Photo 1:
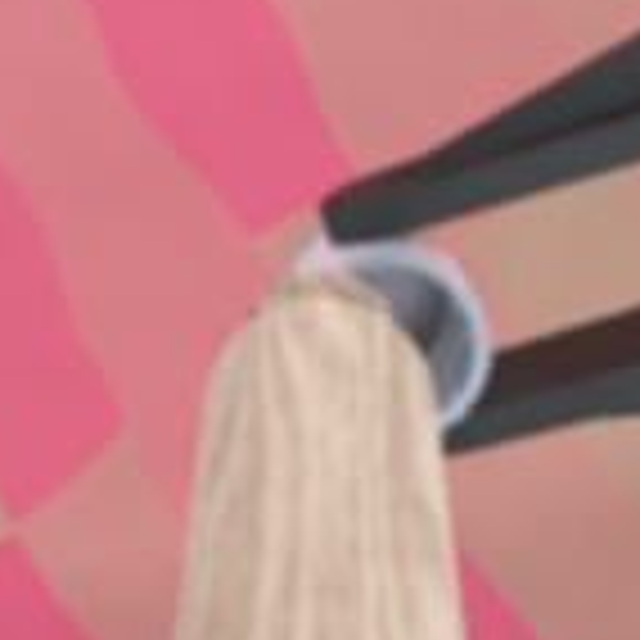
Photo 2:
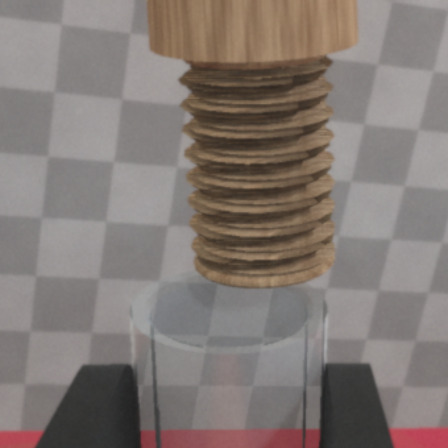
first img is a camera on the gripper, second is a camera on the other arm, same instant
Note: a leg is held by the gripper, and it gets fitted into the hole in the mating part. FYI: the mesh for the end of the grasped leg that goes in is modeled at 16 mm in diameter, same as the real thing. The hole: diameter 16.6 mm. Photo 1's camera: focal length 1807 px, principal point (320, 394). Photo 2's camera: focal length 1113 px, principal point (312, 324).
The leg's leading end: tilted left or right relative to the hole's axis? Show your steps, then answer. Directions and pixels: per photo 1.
Leading end at (319, 341)
50 mm back along its center line: (319, 513)
If it were straight, that would be at (345, 474)
The difference has a component of 25.0 px left
At about 12.92 px/mm, that's 25.0 / 12.92 = 1.9 mm
Its back end leans asin(1.9 / 50) = 2° that way, so its leading end points right
=> Right
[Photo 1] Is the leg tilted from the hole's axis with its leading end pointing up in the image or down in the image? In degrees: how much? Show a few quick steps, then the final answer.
Leading end at (319, 341)
50 mm back along its center line: (319, 513)
If it were straight, that would be at (345, 474)
The difference has a component of 39.4 px down in the image
At about 12.51 px/mm, that's 39.4 / 12.51 = 3.1 mm
Its back end leans asin(3.1 / 50) = 4° that way, so its leading end points up in the image
=> 4° up
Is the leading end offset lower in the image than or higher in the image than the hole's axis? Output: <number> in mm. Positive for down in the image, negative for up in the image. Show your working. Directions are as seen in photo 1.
Leading end at (319, 341), hole at (392, 348)
Gap along the axis ≈ 1.9 mm
Pushed straight in, it lands at (319, 337)
Its miss has a component of 11.3 px up in the image
Scale that way ≈ 9.38 px/mm
Offset = 11.3 / 9.38 = 1.2 mm
=> -1.2
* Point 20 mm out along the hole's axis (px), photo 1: (409, 392)
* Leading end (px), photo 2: (264, 264)
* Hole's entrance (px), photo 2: (229, 307)
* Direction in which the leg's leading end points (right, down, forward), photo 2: [0.03, 0.92, 0.40]
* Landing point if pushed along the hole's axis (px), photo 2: (264, 279)
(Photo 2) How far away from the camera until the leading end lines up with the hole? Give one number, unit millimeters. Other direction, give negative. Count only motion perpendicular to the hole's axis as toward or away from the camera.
-6.9
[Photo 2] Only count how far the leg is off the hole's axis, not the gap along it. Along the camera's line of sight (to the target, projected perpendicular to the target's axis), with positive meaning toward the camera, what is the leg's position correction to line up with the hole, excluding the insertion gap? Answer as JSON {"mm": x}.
{"mm": 6.9}
